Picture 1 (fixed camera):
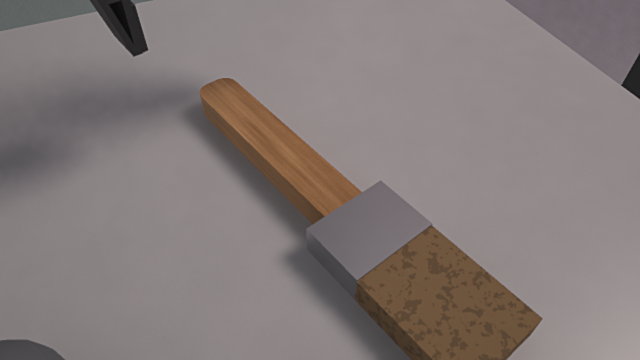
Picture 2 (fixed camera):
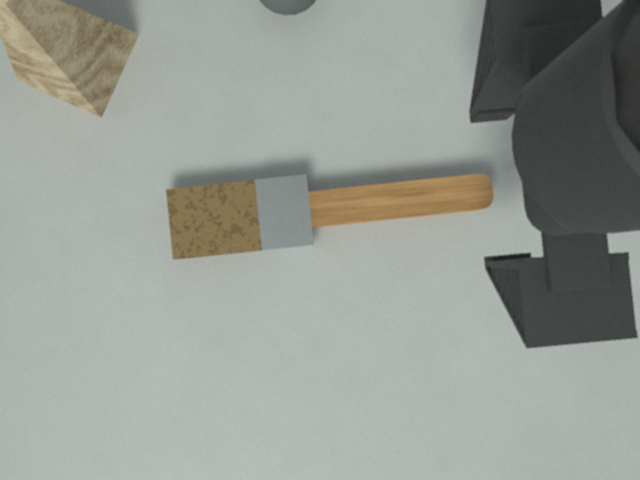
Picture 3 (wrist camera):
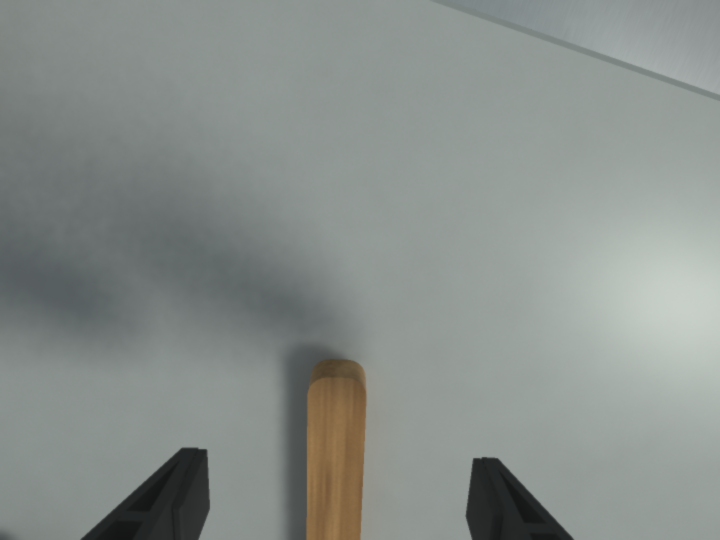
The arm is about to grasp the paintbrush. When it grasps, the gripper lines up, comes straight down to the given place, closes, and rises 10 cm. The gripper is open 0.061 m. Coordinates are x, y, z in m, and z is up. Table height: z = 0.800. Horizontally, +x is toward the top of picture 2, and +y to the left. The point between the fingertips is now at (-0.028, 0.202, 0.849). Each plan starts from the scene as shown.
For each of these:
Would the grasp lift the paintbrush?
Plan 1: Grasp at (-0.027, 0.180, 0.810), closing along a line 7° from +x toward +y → No
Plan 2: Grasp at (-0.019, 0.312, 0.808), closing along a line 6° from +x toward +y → No
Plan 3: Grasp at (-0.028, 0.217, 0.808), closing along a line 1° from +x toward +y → Yes
